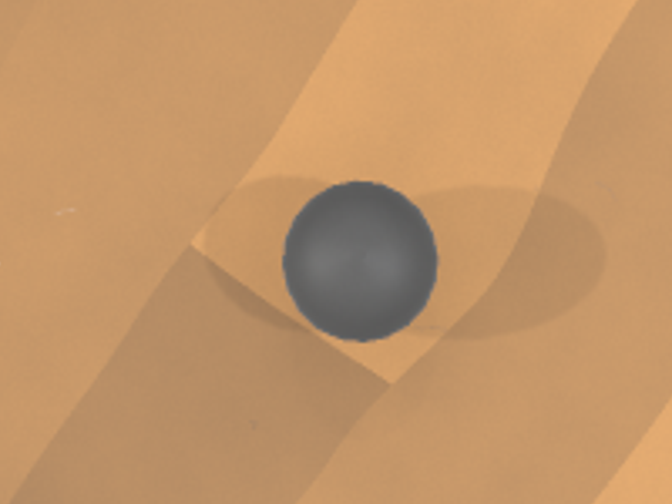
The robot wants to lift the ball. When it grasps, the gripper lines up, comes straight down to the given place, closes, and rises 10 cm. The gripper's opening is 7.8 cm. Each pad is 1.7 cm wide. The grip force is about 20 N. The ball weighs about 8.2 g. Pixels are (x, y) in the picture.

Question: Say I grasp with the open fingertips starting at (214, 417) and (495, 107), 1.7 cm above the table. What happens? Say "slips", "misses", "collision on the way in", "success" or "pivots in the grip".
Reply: success
